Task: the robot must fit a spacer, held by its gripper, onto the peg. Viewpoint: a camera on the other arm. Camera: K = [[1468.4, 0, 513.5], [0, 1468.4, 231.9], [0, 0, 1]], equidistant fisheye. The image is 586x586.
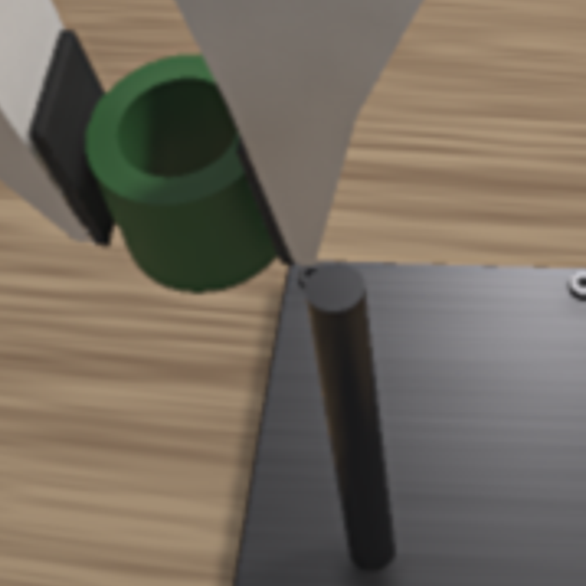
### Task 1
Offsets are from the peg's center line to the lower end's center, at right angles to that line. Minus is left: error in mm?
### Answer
-13.3 mm
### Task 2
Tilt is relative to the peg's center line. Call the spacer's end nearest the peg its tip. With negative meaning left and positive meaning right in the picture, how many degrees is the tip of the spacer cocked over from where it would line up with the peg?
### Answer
4°
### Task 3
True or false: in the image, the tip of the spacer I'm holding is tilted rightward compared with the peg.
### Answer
True
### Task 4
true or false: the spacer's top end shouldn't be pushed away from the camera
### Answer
false
